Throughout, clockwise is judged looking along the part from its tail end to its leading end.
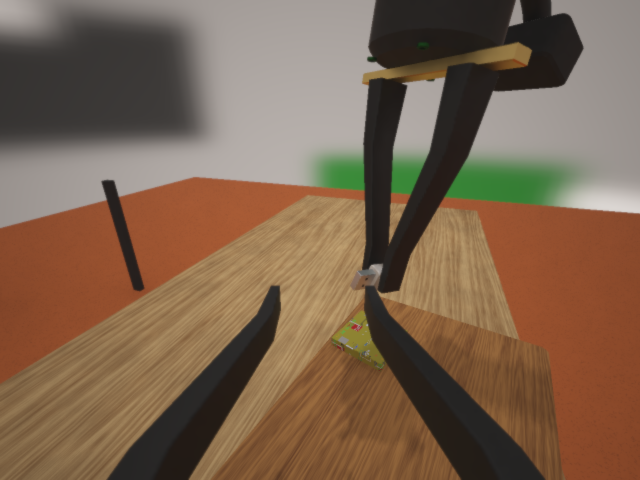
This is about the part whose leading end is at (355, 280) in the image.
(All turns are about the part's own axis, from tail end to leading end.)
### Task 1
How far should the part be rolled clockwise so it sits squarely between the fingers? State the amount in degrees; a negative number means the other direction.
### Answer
17.2
